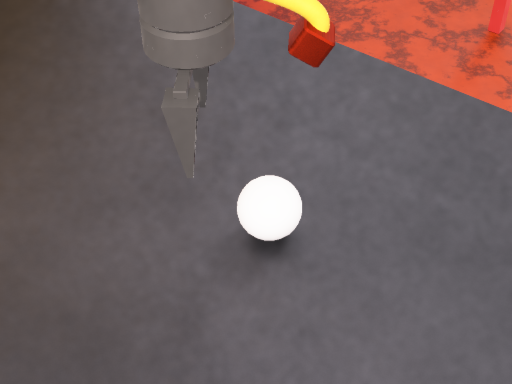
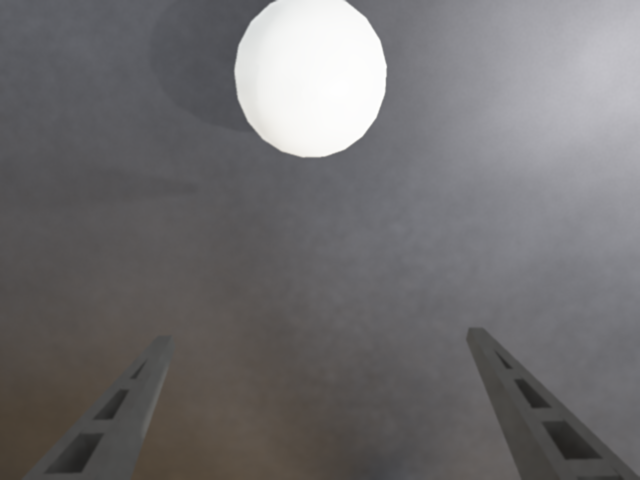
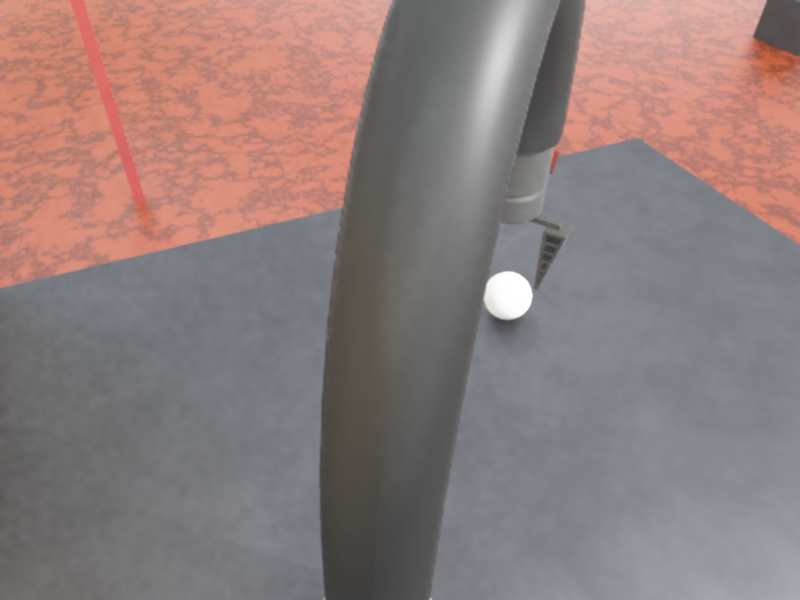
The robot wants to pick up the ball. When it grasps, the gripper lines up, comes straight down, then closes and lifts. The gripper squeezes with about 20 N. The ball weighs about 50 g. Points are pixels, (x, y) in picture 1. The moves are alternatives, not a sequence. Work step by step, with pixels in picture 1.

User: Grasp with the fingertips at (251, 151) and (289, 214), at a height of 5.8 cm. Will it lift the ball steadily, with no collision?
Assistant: Way in: clear.
Between the pads: nothing. They close 0.4 cm short of it.
Answer: No

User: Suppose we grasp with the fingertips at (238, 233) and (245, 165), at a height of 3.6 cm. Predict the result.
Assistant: Way in: clear.
The fingers overlap it by 0.8 cm from their tips.
They meet a corner or a slope.
That's too steep for friction to hold.
Answer: It slips out as the fingers close.

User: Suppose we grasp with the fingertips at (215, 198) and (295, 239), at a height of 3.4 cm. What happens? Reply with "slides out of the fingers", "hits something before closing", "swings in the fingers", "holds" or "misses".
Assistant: Way in: clear.
The fingers overlap it by 1.0 cm from their tips.
They meet a corner or a slope.
That's too steep for friction to hold.
Answer: slides out of the fingers

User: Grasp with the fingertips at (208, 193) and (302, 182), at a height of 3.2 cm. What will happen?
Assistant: Way in: clear.
The fingers overlap it by 1.4 cm from their tips.
They meet a corner or a slope.
That's too steep for friction to hold.
Answer: It slips out as the fingers close.

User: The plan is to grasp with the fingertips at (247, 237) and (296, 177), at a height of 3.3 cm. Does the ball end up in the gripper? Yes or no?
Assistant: Way in: clear.
The fingers overlap it by 2.1 cm from their tips.
Width at the pads: 5.1 cm
Once gripped, the pads press on it about 15° from head-on.
Weight: about 50 g
Center of mass: (269, 207), 0.5 cm horizontally from the middle of where it's gripped
The pads can hold that.
Answer: Yes

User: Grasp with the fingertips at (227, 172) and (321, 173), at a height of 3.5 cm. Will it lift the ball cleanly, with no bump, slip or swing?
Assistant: Way in: clear.
Between the pads: nothing. They close 0.7 cm to the side of it.
Answer: No.
